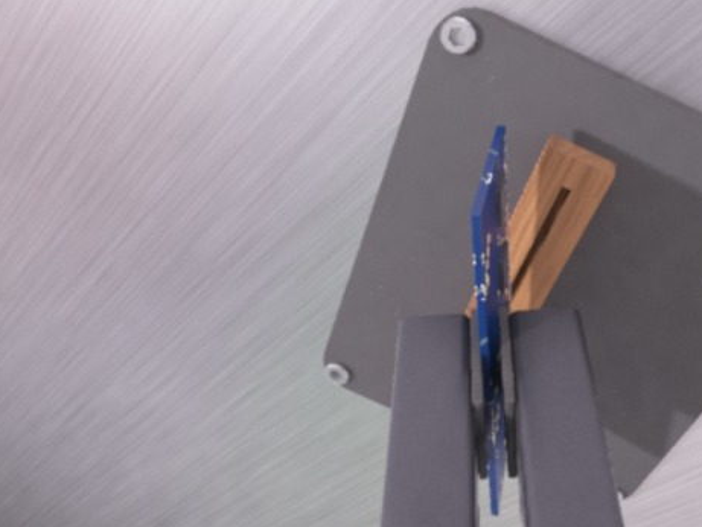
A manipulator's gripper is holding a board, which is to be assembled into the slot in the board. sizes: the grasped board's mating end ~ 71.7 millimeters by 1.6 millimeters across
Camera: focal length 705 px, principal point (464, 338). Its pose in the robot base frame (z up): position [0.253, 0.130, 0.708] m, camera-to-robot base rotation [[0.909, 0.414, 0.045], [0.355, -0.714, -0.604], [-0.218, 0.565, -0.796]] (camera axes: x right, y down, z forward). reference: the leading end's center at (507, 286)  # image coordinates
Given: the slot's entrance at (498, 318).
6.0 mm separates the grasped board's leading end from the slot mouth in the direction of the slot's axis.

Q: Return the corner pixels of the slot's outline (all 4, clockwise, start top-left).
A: (559, 190), (569, 194), (450, 417), (443, 414)
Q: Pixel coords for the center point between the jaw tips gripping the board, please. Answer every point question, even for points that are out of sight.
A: (490, 347)
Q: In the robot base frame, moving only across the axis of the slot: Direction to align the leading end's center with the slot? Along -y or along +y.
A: -y
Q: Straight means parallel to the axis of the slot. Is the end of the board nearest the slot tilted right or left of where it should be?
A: left
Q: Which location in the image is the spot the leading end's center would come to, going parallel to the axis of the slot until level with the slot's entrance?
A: (511, 272)
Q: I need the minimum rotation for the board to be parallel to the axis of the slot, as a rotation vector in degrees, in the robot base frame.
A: [-2, -5, 0]
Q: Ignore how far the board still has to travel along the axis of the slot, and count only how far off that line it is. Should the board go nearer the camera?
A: No
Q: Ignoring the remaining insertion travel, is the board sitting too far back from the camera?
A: No.
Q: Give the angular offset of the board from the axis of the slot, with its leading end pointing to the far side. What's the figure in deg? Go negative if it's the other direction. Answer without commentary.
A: -3
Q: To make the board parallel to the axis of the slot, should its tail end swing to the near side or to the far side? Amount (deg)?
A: near side, 3°
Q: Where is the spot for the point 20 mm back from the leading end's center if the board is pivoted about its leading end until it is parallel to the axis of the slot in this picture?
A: (489, 338)
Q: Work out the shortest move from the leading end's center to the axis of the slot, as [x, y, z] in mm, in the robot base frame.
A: [2.1, -12.8, 0.0]
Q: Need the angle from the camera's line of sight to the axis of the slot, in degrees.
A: 35°
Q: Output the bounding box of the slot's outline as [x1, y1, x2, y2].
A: [443, 190, 569, 417]
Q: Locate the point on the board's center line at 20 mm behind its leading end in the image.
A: (495, 344)
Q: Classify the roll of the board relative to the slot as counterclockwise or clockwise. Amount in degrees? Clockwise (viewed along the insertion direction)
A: counterclockwise, 24°
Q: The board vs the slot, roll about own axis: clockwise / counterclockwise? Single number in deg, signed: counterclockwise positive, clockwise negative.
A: 24
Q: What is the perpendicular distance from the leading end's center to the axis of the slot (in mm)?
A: 13.0 mm
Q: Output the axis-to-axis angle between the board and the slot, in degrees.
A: 5°
